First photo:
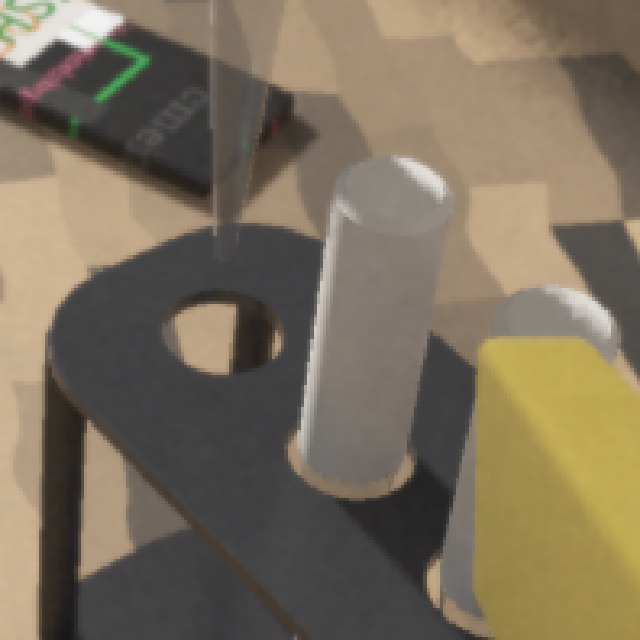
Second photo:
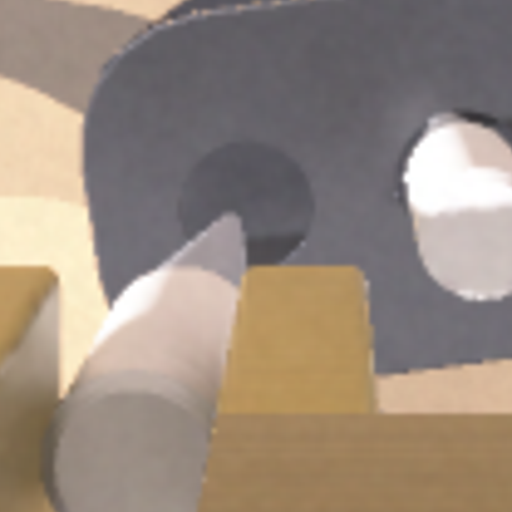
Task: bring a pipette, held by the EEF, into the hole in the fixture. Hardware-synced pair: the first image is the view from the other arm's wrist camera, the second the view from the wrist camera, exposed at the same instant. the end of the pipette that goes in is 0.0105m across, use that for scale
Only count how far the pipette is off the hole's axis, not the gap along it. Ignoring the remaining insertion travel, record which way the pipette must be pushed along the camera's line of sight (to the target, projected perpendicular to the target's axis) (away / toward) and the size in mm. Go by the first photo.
Toward, 0.9 mm

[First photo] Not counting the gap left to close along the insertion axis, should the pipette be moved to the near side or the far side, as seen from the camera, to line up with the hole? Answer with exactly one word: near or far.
near

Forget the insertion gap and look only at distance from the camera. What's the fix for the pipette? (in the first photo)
Move it toward the camera.

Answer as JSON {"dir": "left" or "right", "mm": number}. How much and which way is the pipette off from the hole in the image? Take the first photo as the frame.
{"dir": "left", "mm": 0.7}

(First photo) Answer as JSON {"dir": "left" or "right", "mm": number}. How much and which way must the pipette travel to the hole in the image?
{"dir": "right", "mm": 0.7}

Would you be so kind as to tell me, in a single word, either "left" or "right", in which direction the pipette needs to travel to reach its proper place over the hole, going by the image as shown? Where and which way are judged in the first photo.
right
